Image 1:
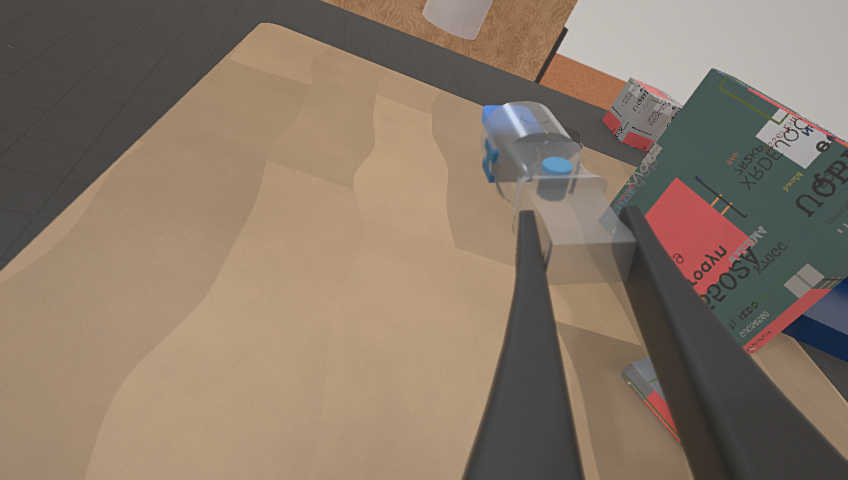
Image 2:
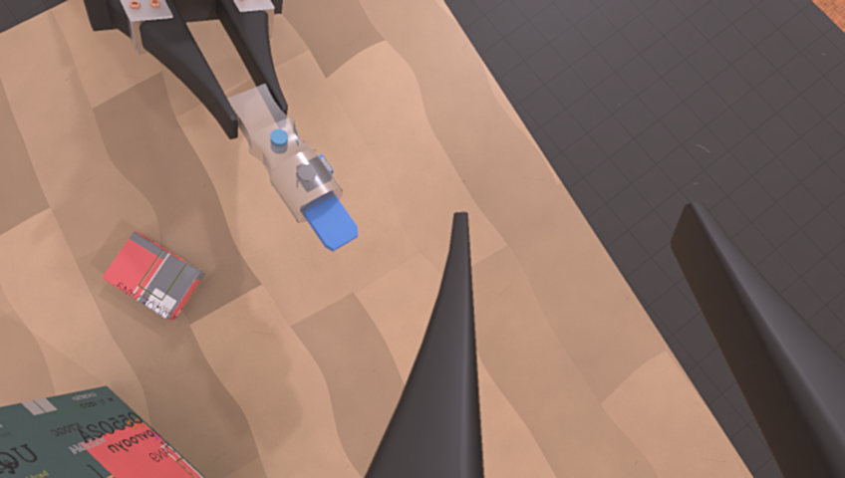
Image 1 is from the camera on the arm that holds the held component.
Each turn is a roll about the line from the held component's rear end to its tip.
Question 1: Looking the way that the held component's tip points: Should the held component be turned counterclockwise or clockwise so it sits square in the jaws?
counterclockwise

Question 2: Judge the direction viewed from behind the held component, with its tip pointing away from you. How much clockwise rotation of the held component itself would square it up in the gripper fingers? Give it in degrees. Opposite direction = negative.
-7

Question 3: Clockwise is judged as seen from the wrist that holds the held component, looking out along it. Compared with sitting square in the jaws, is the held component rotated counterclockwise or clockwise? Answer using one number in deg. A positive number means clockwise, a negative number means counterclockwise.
7

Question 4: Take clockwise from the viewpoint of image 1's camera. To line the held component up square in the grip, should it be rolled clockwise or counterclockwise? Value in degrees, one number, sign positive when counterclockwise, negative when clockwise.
7
